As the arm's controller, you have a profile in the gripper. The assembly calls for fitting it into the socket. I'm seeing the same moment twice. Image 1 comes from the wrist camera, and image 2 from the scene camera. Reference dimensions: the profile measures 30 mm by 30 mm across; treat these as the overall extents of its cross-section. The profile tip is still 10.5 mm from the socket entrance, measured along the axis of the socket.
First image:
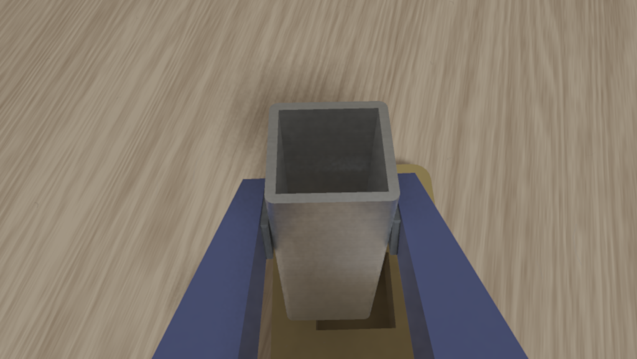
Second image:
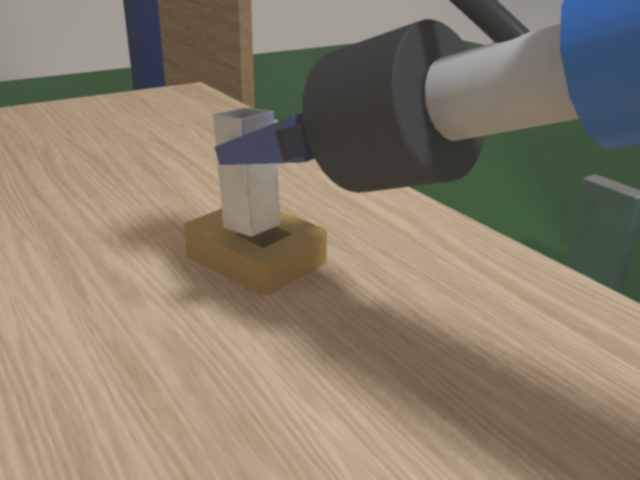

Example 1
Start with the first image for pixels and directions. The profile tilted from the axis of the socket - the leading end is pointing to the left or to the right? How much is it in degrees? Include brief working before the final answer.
Leading end at [327, 280]
50 mm back along its center line: [328, 212]
If it were straight, that would be at [323, 228]
The difference has a component of 4.4 px to the right
At about 3.49 px/mm, that's 4.4 / 3.49 = 1.3 mm
Its tail end leans asin(1.3 / 50) = 1° that way, so its leading end points to the left
So: Left, 1°
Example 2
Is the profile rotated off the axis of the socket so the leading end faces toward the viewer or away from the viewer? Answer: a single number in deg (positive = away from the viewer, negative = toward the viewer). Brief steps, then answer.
If it were straight, the profile would be seen about 17° from end-on
It's seen about 22° from end-on
Its tail end leans 22 - 17 = 5° away from the viewer, so its leading end points toward the viewer
So: -5
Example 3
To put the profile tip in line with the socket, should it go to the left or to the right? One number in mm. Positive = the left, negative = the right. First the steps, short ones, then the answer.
Leading end at [327, 280], socket at [353, 289]
Gap along the axis ≈ 10.5 mm
Pushed straight in, it lands at [328, 288]
Its miss has a component of 25.7 px to the left
Scale that way ≈ 2.53 px/mm
Offset = 25.7 / 2.53 = 10.2 mm
So: -10.2
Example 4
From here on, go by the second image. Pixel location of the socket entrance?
[263, 234]
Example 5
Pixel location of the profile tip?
[252, 225]
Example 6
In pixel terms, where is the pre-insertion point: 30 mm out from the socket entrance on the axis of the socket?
[262, 196]
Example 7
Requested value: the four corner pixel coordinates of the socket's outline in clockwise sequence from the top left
[234, 234], [264, 221], [293, 233], [263, 248]
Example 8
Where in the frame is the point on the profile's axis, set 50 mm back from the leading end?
[246, 156]
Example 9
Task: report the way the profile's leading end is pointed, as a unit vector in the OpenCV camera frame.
[0.03, 0.93, 0.37]
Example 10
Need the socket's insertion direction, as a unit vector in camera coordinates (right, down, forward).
[-0.02, 0.89, 0.45]
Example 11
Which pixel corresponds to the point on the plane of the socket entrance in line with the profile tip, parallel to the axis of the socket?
[252, 238]
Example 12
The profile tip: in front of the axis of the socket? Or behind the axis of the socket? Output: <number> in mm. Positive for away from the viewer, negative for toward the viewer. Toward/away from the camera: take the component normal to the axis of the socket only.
-6.2
